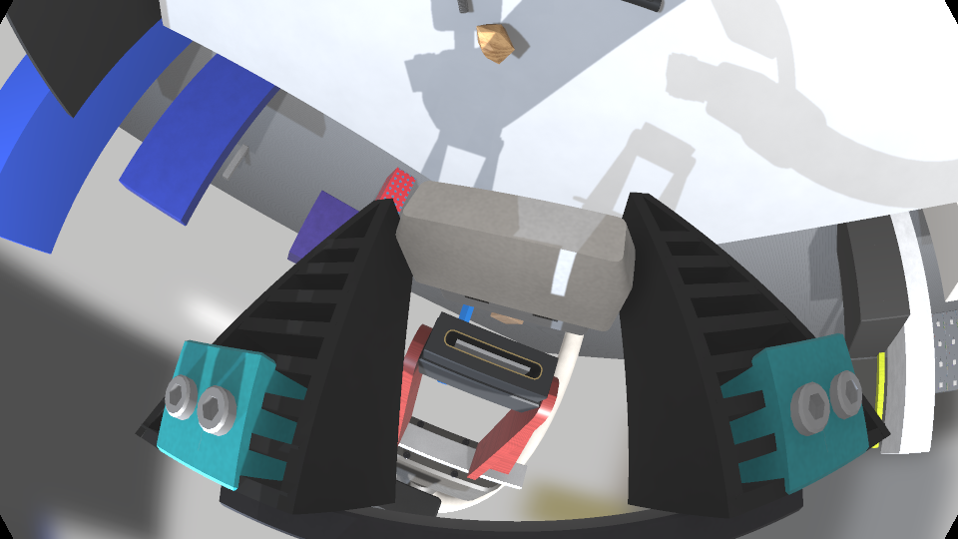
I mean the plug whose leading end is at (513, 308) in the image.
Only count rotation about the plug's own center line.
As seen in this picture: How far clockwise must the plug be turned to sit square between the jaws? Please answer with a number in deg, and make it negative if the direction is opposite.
-18

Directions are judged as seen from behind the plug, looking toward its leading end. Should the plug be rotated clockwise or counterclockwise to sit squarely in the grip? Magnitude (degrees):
Counterclockwise, 18 degrees

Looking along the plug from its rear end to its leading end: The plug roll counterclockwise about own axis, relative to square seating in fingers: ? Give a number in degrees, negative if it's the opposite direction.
-18

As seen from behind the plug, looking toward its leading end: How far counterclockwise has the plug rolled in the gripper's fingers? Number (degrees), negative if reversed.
-18
